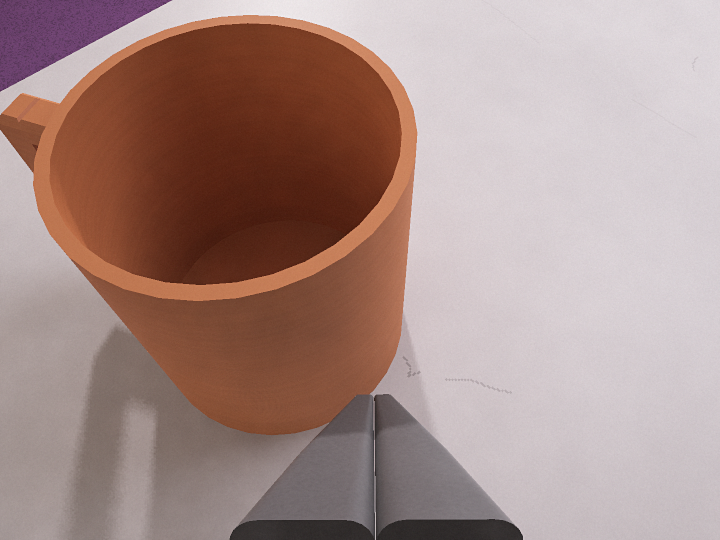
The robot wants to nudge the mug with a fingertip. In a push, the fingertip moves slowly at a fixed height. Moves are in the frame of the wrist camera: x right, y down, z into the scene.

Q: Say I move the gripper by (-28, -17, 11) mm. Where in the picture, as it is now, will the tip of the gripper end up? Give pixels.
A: (259, 333)

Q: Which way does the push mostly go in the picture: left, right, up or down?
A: left

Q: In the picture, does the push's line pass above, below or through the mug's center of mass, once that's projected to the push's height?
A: Below it

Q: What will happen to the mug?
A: It slides, and turns clockwise by about 10° (seen from above).

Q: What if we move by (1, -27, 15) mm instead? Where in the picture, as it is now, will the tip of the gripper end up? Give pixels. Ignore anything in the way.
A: (376, 293)

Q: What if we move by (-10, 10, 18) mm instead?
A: (335, 433)

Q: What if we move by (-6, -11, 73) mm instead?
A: (353, 331)
